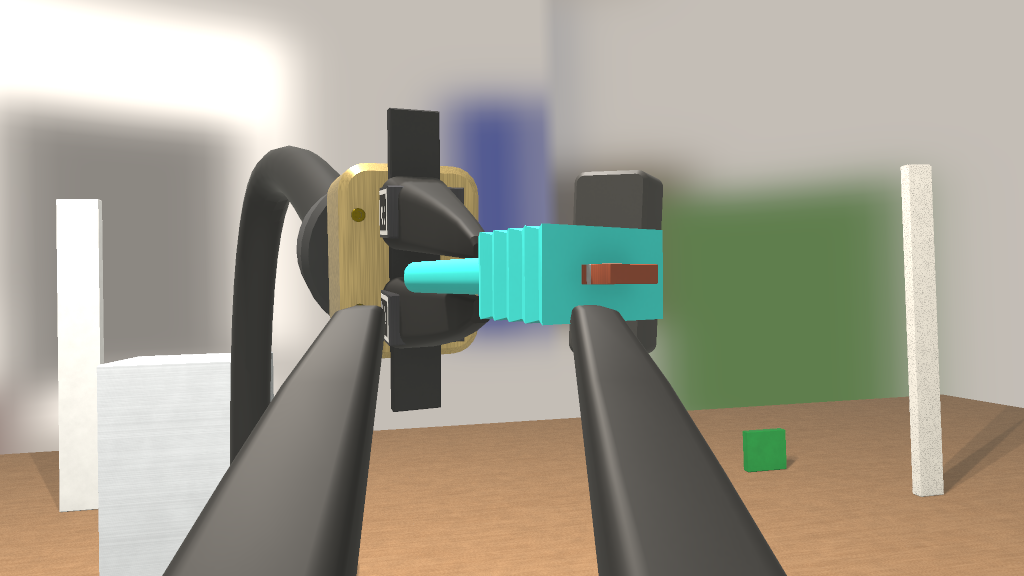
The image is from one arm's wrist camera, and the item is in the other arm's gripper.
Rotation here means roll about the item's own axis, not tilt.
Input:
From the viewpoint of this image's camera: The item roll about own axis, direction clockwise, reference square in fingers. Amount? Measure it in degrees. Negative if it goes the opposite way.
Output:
2.1
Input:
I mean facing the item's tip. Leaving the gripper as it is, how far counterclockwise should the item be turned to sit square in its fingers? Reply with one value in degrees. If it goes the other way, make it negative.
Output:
2.1
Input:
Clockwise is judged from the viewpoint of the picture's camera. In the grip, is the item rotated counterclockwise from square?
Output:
No
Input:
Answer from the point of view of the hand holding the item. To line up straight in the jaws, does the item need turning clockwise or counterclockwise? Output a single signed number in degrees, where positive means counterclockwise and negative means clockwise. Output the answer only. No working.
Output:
-2.1
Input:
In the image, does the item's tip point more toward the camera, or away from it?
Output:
Toward
